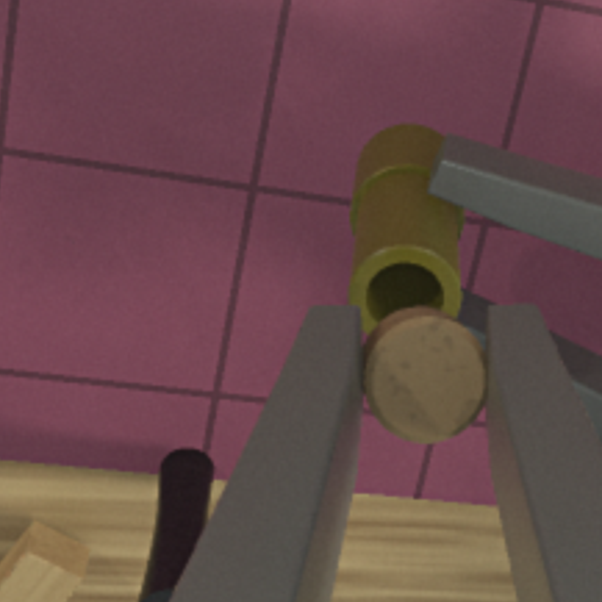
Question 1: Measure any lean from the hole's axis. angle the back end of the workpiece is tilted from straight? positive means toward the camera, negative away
+20.2°

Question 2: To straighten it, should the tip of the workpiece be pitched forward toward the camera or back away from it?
The tip should be pitched forward toward the camera.

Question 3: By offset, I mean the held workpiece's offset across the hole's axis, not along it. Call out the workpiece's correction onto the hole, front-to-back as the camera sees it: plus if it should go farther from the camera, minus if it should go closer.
-3.1 mm

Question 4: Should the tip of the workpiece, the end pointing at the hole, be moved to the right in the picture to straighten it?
Yes

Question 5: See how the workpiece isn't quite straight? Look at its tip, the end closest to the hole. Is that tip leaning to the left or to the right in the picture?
Left

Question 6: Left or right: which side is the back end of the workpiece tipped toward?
Right
